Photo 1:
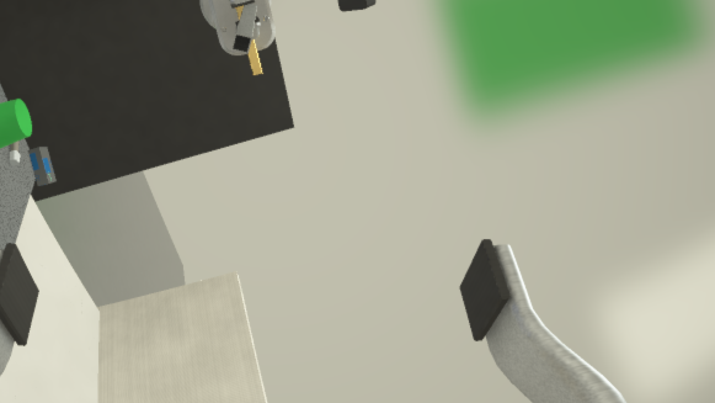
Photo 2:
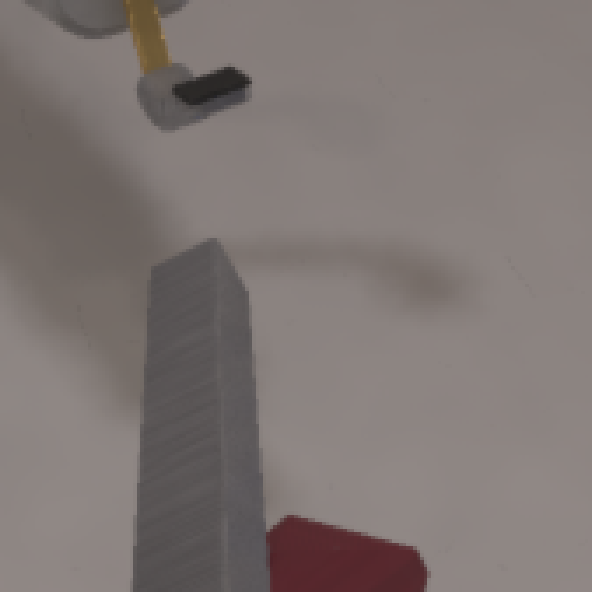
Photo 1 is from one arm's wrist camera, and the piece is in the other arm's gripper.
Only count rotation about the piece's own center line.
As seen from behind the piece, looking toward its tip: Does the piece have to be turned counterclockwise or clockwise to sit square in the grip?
clockwise
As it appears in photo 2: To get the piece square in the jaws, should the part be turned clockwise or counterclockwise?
clockwise
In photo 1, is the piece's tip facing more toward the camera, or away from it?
toward
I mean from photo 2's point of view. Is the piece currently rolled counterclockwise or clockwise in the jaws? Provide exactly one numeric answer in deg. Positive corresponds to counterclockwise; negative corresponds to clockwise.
+28
